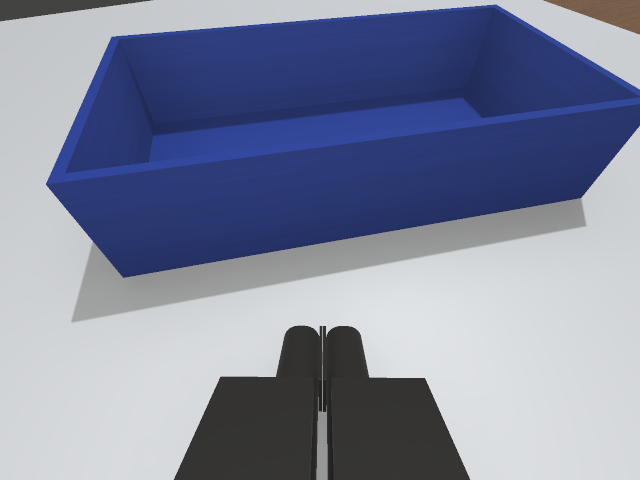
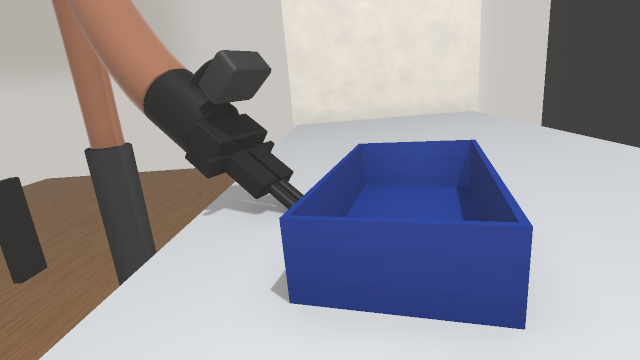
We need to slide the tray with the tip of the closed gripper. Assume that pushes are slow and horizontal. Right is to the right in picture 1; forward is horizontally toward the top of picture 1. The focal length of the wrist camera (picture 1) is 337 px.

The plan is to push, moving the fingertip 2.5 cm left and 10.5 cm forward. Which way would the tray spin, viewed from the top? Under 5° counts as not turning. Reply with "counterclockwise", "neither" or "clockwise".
clockwise
